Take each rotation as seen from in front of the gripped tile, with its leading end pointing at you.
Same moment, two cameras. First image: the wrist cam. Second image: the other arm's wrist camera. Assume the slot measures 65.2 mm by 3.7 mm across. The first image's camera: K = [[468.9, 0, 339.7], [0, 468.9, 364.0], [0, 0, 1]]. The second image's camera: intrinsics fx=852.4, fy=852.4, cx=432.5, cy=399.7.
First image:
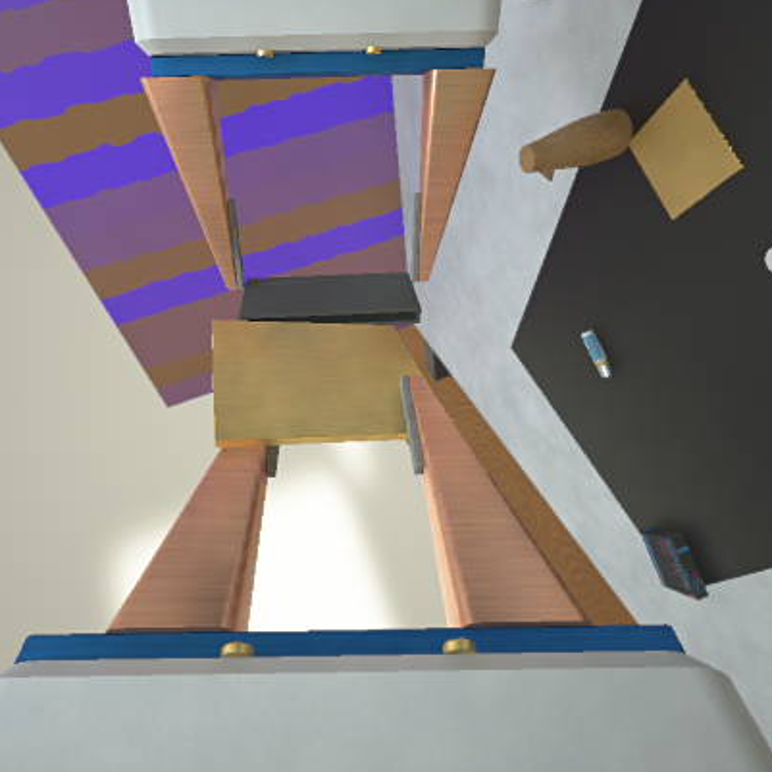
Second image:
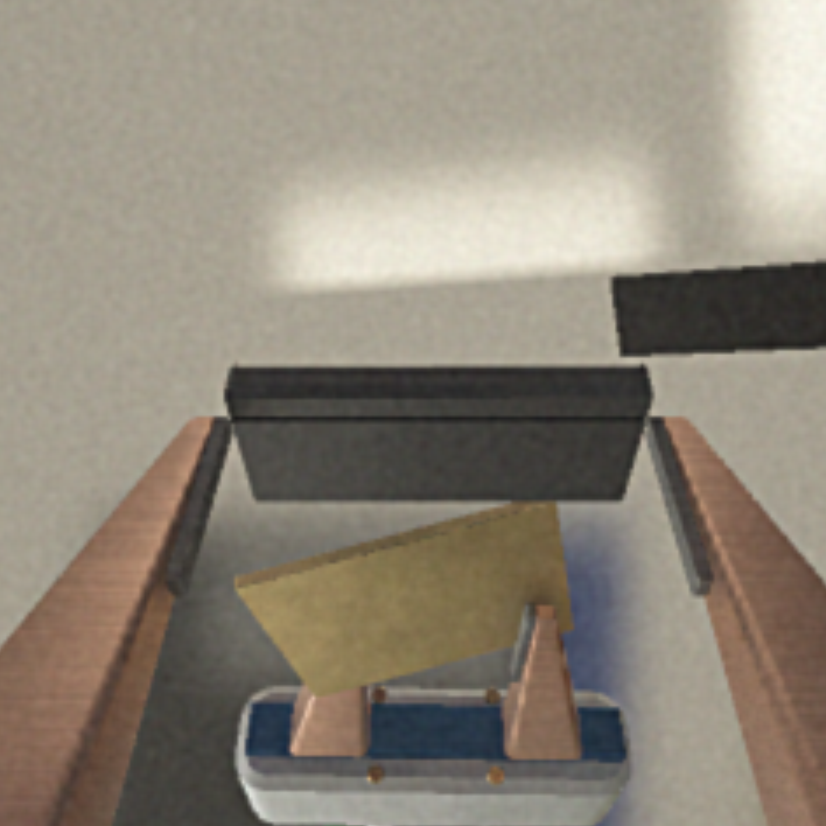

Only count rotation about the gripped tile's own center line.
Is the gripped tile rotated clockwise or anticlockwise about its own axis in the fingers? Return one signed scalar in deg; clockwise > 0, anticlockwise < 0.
-11.2
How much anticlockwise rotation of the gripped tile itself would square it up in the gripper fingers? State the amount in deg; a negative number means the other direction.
-11.2
